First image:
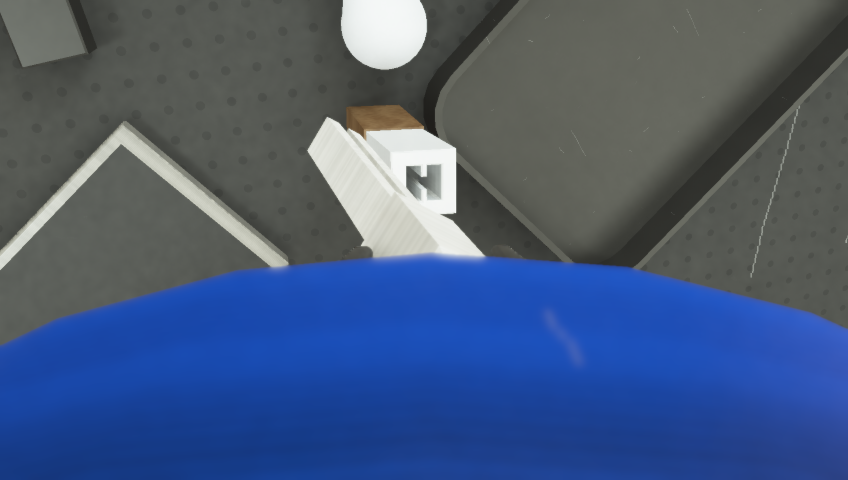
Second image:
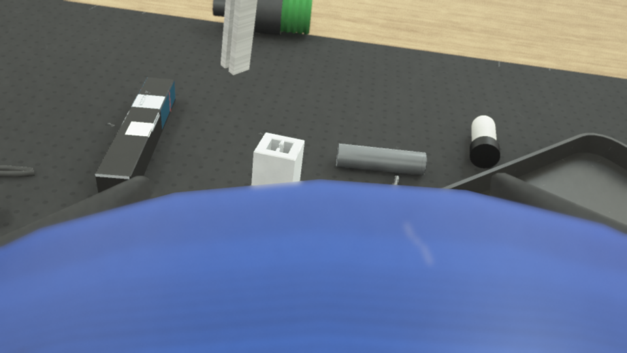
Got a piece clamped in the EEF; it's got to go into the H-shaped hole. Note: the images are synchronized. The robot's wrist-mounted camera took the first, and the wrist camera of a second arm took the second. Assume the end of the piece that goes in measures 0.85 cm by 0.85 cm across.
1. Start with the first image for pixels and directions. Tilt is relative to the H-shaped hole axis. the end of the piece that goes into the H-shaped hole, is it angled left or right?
left
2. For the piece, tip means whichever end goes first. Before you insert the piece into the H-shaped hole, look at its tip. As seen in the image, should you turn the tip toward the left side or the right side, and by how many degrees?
The right side, 6 degrees
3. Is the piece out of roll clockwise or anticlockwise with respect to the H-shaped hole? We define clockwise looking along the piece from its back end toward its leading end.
Clockwise
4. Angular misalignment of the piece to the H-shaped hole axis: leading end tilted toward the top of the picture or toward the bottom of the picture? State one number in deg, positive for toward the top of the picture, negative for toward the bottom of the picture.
+10
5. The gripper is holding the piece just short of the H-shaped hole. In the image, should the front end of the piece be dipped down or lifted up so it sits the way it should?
down
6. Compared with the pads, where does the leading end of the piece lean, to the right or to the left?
Left
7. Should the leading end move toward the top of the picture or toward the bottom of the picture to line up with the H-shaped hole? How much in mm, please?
15.4 mm down
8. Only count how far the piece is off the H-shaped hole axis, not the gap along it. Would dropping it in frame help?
Yes
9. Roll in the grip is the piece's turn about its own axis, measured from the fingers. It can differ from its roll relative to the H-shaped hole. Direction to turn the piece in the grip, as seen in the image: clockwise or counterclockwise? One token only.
counterclockwise
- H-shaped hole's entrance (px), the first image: [424, 183]
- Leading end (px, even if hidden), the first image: [333, 141]
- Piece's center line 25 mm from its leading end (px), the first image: [364, 183]
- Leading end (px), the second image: [234, 68]
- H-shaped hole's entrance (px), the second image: [279, 145]
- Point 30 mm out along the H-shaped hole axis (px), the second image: [286, 78]
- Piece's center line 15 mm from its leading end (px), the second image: [237, 36]
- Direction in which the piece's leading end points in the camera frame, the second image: [-0.18, 0.71, 0.68]
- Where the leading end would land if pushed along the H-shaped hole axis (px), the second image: [232, 117]
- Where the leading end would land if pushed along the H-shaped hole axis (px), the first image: [321, 127]
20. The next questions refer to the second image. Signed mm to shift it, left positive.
-20.8 mm
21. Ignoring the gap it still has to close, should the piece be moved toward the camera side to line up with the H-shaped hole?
Yes
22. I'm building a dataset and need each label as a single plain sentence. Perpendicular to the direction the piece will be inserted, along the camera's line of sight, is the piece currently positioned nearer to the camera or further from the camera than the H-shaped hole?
It is positioned further from the camera.
